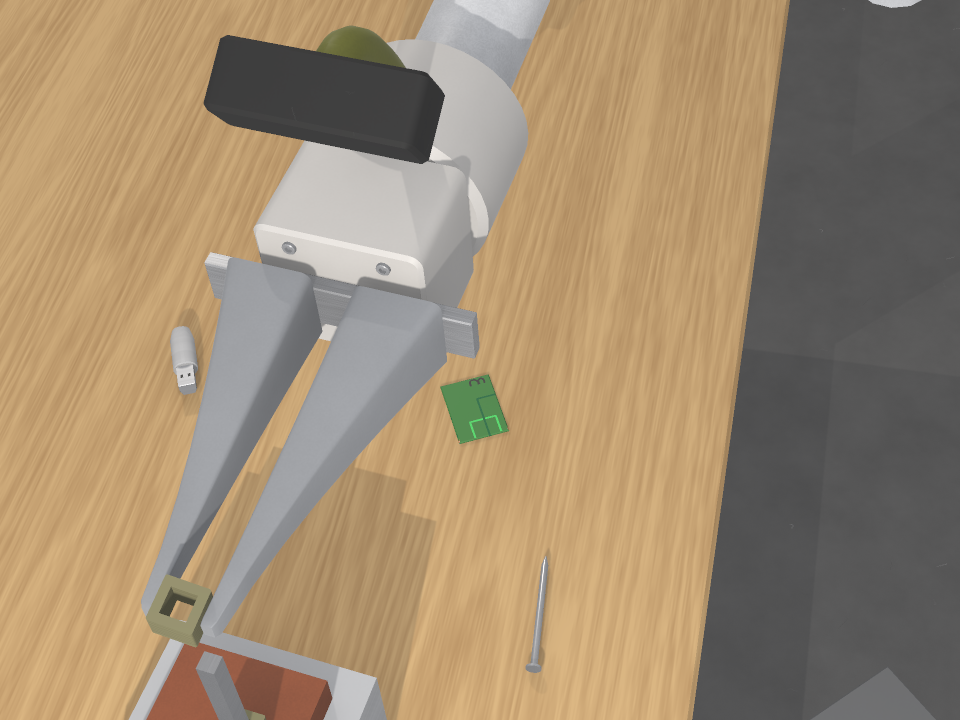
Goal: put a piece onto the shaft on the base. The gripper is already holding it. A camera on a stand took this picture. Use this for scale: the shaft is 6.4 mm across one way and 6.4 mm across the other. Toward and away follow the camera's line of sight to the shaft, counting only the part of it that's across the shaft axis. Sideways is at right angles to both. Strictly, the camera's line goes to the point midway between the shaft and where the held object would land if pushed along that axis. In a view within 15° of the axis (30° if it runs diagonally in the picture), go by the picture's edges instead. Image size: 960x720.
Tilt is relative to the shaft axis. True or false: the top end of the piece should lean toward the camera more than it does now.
False
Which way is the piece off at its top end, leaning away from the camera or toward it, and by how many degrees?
Toward the camera, 12°
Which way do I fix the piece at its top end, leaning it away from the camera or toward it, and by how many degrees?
Away from the camera, 12°
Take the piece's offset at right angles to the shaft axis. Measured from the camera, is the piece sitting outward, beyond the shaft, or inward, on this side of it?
Inward
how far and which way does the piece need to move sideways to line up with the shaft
1.4 mm right
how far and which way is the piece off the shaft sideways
1.4 mm left
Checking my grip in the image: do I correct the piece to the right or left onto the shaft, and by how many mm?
Right, 1.4 mm
